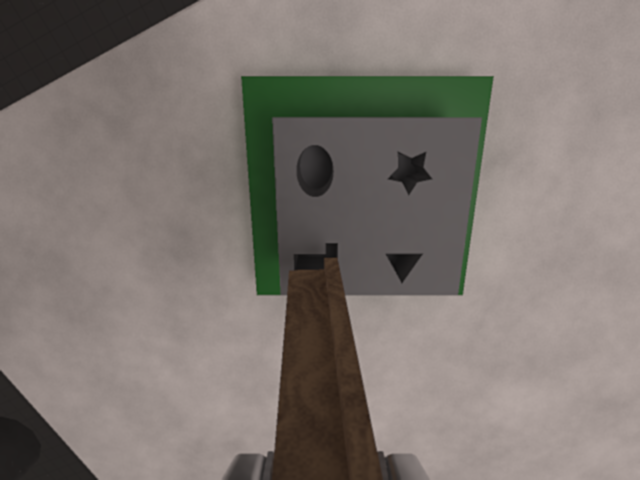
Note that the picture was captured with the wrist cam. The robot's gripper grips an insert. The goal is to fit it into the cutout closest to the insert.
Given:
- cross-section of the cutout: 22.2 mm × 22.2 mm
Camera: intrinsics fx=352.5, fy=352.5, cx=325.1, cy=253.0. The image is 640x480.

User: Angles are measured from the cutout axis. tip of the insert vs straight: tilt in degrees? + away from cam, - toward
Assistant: -5°
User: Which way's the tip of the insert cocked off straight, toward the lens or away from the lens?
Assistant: Toward
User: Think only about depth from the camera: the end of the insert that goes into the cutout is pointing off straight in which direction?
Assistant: Toward the camera
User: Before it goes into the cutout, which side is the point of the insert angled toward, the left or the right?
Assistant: It's angled toward the left.
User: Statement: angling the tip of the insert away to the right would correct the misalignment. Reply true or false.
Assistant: true
